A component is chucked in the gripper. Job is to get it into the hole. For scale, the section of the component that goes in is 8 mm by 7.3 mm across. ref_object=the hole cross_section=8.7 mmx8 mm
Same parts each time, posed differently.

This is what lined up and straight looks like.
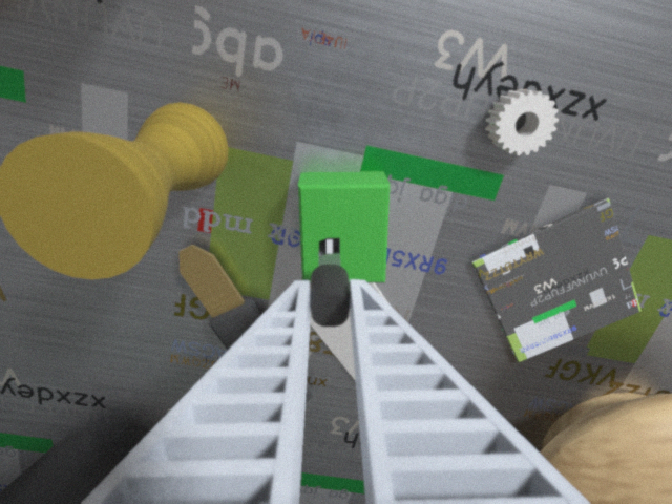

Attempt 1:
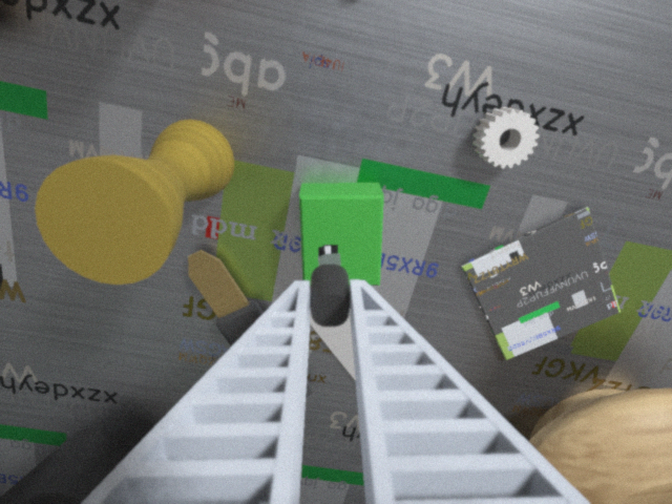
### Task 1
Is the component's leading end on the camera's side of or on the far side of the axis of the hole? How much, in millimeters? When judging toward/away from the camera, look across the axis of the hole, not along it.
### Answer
7 mm to the camera's side
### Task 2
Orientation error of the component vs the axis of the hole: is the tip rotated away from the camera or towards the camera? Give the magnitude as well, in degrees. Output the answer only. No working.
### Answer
0.0°
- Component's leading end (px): (329, 263)
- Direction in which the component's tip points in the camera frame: [-0.02, -0.41, 0.91]
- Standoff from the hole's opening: 24 mm

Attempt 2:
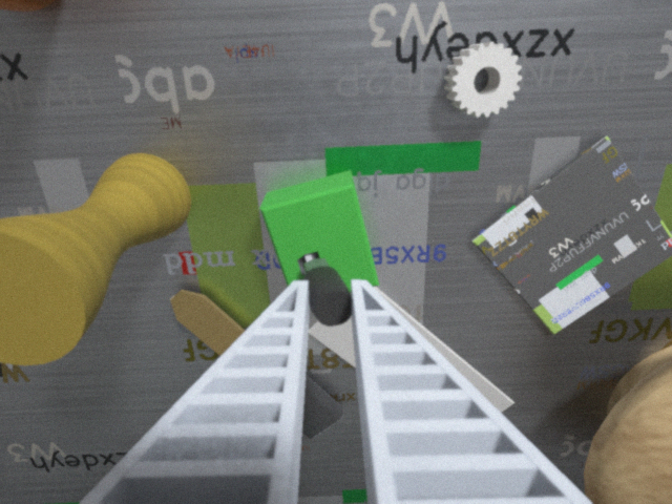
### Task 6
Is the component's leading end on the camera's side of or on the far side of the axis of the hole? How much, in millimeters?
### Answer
0 mm
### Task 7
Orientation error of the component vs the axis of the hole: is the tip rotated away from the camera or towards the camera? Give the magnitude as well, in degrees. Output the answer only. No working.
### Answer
5.8° away
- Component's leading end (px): (314, 269)
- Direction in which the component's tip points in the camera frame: [-0.23, -0.32, 0.92]
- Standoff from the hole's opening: 4 mm

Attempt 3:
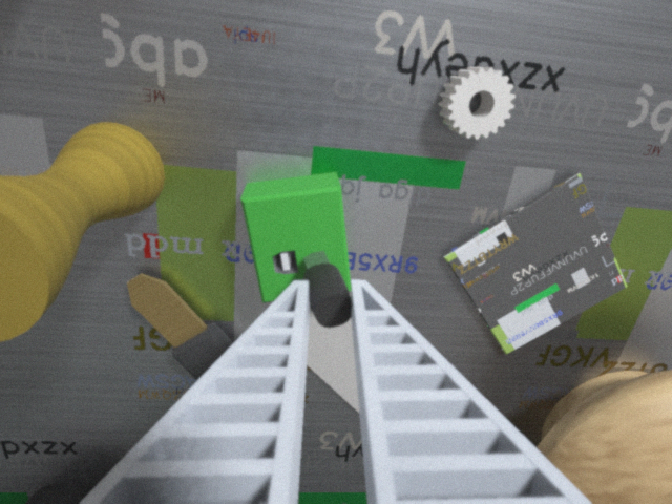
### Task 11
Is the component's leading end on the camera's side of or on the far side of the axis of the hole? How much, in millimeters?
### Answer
0 mm
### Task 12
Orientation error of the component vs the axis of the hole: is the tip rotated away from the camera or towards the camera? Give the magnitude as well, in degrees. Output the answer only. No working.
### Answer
1.2° towards
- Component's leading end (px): (315, 262)
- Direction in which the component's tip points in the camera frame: [-0.22, -0.43, 0.88]
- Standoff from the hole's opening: 1 mm

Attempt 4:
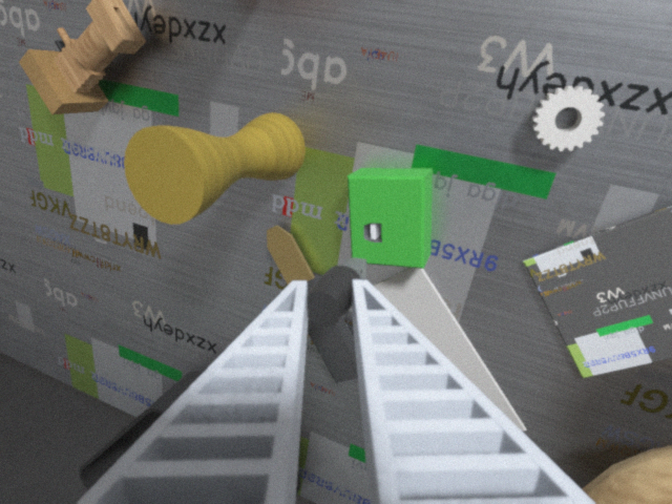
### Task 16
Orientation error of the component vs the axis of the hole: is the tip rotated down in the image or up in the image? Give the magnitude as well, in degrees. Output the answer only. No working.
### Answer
0.0°
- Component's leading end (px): (356, 268)
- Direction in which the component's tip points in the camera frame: [0.36, -0.34, 0.87]
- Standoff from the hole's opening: 40 mm

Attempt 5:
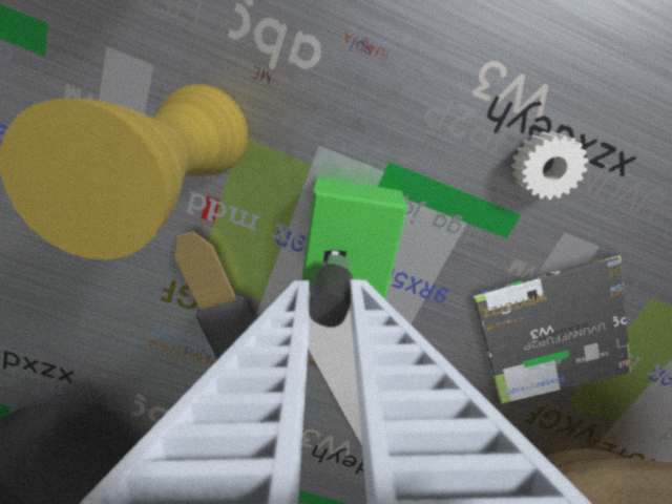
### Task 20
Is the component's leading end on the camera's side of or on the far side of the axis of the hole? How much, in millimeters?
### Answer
1 mm to the camera's side
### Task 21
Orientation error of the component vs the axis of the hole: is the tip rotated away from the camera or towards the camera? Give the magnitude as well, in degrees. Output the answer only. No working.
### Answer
0.3° away
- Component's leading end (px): (336, 264)
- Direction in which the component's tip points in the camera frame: [0.08, -0.39, 0.92]
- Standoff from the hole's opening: 6 mm

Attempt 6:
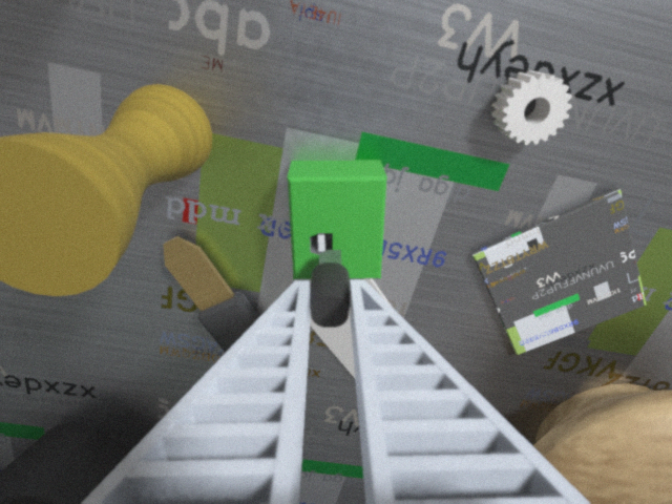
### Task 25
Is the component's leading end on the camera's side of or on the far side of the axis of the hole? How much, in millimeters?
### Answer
3 mm to the far side
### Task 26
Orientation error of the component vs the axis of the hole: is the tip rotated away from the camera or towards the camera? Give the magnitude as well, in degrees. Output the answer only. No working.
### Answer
0.8° away
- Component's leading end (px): (330, 259)
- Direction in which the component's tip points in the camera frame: [0.00, -0.47, 0.88]
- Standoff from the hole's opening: 5 mm

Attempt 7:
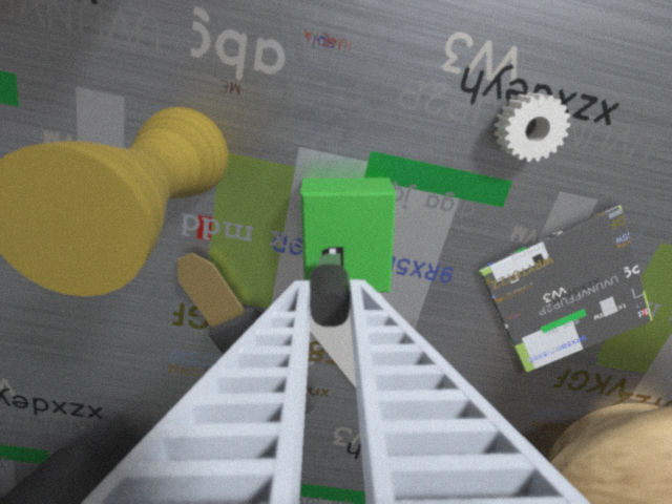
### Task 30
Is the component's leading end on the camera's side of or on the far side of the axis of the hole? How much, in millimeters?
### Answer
1 mm to the camera's side
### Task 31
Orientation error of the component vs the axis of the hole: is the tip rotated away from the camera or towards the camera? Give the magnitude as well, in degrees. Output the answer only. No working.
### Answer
0.0°
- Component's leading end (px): (329, 263)
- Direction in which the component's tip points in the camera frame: [-0.02, -0.41, 0.91]
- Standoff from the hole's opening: 7 mm
